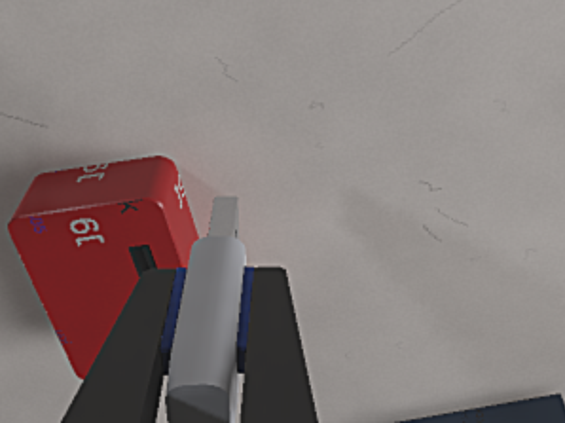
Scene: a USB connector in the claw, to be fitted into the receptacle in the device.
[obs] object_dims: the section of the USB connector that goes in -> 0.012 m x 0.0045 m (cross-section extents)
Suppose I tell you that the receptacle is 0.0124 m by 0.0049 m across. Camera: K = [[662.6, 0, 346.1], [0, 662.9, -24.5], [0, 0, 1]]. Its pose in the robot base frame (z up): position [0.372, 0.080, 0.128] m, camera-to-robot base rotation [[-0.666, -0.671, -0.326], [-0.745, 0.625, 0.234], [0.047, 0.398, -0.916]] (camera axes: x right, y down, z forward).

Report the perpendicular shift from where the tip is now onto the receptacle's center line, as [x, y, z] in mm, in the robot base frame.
[-5.0, 34.1, 0.0]

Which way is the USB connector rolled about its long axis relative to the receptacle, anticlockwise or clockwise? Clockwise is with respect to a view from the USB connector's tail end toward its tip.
clockwise

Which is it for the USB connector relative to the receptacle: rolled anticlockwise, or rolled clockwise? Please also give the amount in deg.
11° clockwise

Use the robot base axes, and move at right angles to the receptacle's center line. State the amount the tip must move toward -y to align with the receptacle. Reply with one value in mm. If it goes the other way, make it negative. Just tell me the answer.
-34.1

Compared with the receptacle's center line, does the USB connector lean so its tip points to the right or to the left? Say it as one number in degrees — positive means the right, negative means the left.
-1

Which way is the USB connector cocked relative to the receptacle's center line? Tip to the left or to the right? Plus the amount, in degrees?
1° left

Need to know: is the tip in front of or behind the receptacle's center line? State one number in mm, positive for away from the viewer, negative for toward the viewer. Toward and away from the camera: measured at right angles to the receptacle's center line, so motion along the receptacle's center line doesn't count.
-31.4

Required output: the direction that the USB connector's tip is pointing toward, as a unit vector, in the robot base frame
[0.03, -0.01, -1.00]
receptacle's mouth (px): [145, 265]
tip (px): [227, 219]
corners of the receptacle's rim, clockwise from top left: [127, 247], [148, 243], [163, 283], [142, 286]
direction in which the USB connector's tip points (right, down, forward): [-0.06, -0.43, 0.90]
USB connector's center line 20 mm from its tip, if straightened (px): [212, 308]
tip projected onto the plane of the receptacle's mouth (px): [235, 169]
